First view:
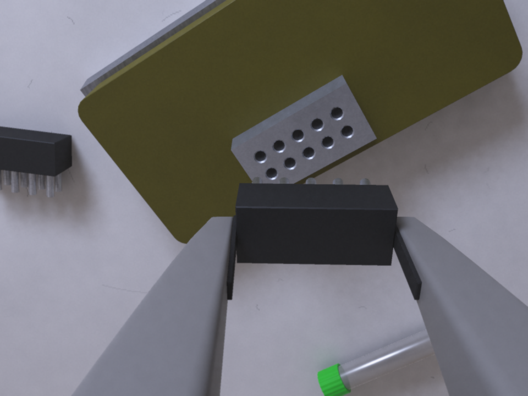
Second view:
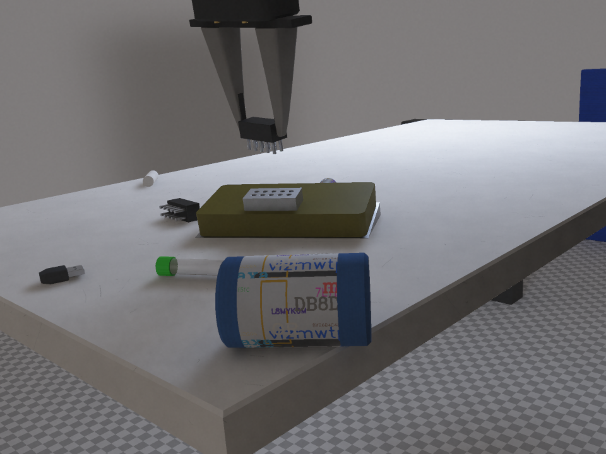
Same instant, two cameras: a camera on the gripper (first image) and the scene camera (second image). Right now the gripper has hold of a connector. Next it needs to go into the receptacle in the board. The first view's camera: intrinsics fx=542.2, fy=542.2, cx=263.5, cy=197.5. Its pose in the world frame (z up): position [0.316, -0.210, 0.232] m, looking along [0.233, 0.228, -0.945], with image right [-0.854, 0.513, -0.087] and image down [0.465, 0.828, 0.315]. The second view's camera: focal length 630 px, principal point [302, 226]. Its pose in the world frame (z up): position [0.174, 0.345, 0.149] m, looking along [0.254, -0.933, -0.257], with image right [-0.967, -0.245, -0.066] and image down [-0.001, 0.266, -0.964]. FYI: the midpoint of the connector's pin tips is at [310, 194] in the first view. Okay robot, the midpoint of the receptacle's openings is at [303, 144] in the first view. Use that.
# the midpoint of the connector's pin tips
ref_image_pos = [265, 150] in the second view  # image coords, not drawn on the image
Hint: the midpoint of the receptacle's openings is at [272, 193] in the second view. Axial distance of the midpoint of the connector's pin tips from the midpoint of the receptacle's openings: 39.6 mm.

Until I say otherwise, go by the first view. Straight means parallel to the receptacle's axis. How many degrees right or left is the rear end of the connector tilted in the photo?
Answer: 2° left.
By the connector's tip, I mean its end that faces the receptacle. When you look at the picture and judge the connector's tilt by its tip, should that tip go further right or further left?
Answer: The tip should go further left.
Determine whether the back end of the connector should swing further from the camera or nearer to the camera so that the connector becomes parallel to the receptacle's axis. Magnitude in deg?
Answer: Further, 1 deg
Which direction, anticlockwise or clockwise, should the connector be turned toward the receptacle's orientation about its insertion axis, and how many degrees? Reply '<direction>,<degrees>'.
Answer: anticlockwise,31
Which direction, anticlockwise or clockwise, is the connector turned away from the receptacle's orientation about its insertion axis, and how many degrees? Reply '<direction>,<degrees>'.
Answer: clockwise,31
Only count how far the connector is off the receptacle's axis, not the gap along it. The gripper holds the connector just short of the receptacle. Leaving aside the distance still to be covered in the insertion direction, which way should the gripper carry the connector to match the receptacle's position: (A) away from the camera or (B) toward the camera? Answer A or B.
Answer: B
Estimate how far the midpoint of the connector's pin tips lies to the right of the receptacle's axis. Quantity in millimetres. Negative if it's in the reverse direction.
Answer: -0.6
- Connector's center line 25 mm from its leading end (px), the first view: [314, 235]
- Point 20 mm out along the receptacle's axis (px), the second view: [269, 171]
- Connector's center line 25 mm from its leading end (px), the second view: [261, 121]
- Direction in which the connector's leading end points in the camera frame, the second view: [0.12, 0.92, 0.38]
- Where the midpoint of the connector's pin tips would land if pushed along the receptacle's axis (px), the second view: [271, 193]
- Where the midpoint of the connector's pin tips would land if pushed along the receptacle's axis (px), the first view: [302, 146]
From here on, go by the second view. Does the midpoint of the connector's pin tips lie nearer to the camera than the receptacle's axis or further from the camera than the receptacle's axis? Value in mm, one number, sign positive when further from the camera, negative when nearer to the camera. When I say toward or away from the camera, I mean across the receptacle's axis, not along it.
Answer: -0.3
